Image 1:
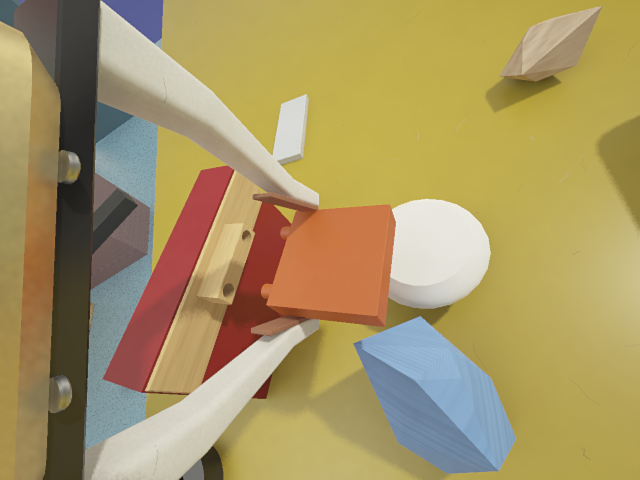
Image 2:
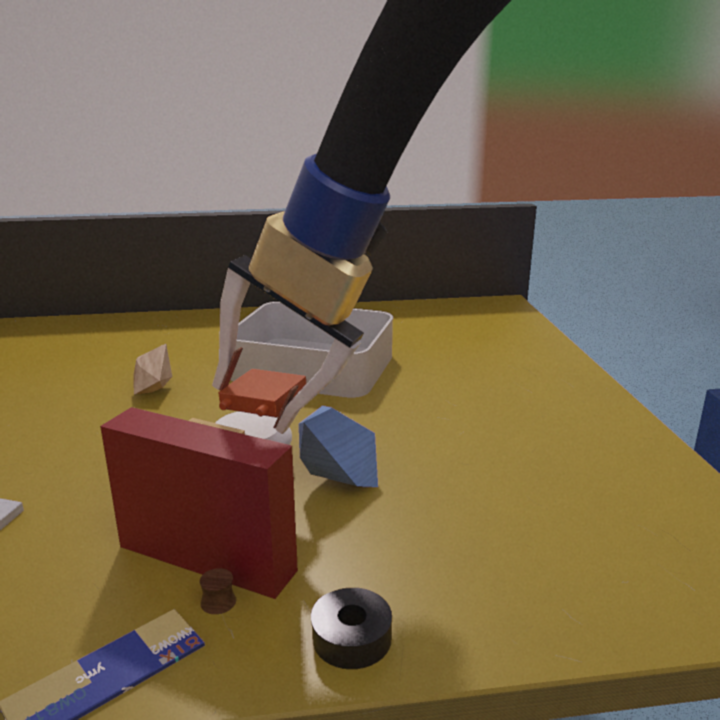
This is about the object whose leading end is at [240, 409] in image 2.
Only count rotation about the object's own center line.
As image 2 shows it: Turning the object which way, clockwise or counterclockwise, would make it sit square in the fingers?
clockwise

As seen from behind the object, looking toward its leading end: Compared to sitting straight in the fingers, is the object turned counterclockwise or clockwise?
clockwise

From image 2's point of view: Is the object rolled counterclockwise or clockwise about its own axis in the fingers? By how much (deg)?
counterclockwise, 29°

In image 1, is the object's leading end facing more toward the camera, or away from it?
away

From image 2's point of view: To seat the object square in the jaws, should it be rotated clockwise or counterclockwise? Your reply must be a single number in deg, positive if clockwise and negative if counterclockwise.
29
